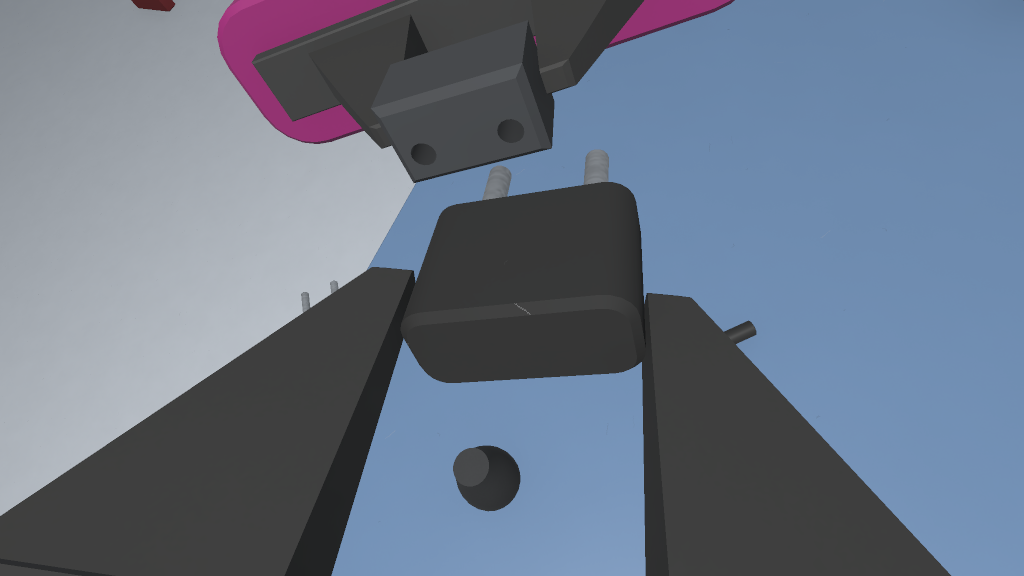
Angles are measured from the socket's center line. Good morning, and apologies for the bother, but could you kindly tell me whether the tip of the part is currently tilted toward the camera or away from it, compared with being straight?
Away
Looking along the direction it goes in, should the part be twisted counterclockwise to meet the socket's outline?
Yes.
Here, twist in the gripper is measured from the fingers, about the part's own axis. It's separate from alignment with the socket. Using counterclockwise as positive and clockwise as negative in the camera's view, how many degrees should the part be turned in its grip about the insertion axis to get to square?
-16°
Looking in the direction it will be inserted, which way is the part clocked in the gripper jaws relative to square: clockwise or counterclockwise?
Counterclockwise
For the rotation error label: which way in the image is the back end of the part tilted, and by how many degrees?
Left, 3°
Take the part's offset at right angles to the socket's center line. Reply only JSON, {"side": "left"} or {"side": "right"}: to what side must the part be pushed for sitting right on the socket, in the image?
{"side": "left"}
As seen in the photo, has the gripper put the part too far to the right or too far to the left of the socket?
It has put it too far to the right.
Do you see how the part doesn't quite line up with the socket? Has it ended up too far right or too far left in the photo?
It's ended up too far right.
